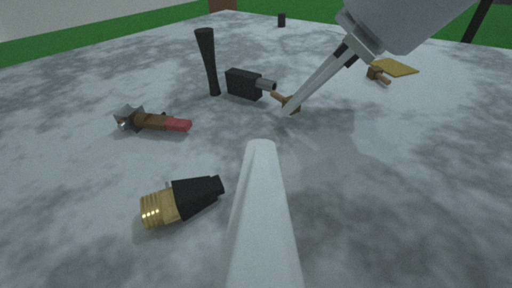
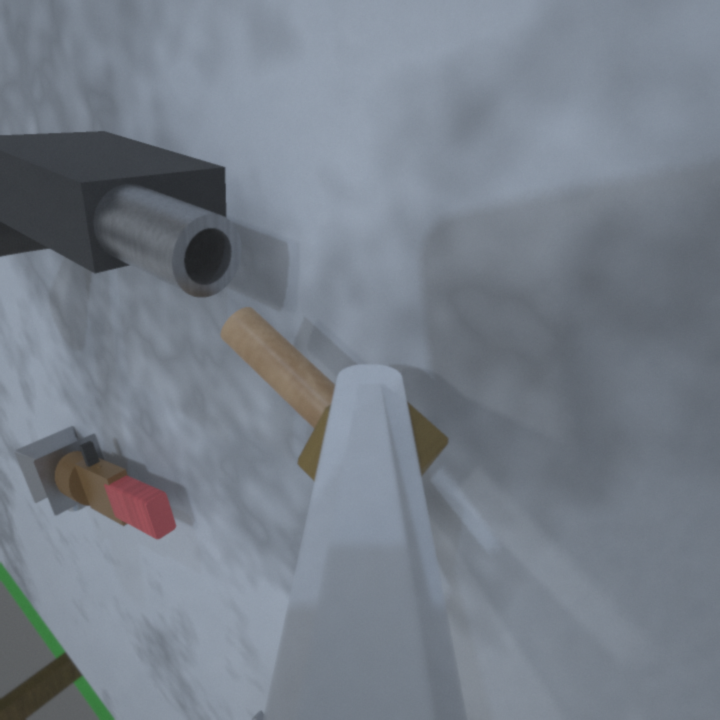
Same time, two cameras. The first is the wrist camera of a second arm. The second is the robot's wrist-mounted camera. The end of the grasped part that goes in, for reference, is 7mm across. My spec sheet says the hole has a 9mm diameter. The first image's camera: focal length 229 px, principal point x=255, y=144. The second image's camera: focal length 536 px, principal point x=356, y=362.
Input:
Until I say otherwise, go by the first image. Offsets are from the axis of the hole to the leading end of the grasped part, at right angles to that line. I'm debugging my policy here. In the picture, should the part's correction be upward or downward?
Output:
Upward

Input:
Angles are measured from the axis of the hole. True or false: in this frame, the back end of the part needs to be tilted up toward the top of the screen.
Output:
True

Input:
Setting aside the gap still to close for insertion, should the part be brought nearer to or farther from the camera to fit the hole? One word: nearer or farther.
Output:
farther

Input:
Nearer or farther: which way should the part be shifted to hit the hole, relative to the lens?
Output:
Farther

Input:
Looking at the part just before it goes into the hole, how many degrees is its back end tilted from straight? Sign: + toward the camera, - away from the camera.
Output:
+17°

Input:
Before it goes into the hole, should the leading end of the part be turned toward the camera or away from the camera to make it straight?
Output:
toward

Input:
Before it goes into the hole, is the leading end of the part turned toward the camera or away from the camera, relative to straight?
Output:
away
